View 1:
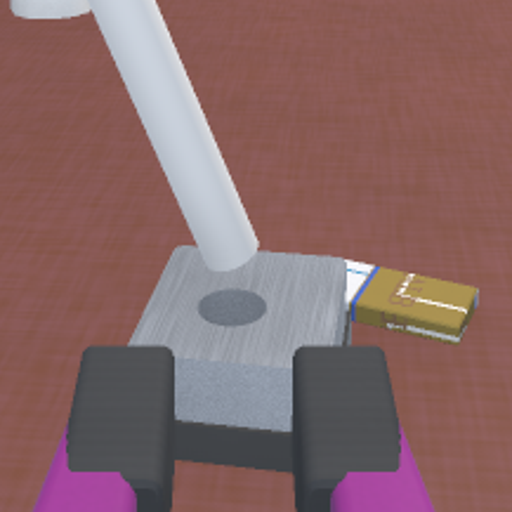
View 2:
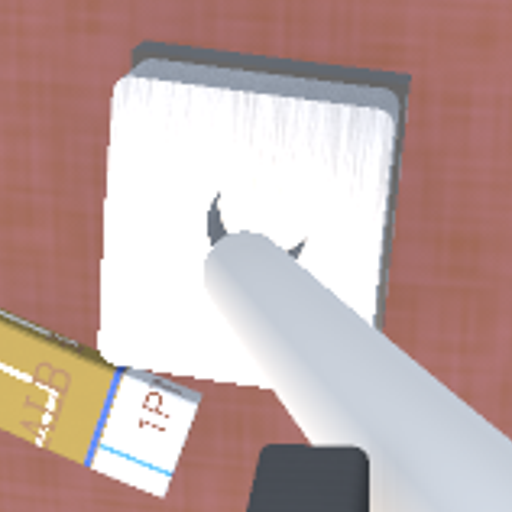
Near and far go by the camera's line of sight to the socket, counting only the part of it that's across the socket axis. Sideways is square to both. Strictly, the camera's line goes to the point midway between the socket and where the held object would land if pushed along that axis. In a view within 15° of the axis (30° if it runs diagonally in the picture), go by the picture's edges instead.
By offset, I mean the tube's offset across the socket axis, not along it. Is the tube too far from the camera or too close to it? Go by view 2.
Too far from the camera, by 3.5 mm.
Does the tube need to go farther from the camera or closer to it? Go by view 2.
Closer to the camera, by 3.5 mm.
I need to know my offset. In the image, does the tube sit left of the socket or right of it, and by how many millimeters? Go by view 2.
Right of it, 2.0 mm
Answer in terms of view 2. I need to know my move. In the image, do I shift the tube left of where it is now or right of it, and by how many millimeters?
Left of it, 2.0 mm
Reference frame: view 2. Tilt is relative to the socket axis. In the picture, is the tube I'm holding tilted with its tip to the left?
Yes
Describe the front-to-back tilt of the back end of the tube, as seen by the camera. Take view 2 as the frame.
Leaning toward the camera
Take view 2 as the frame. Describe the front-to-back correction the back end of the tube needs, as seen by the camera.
Leaning away from the camera
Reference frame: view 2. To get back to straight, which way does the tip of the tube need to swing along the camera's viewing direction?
Toward the camera
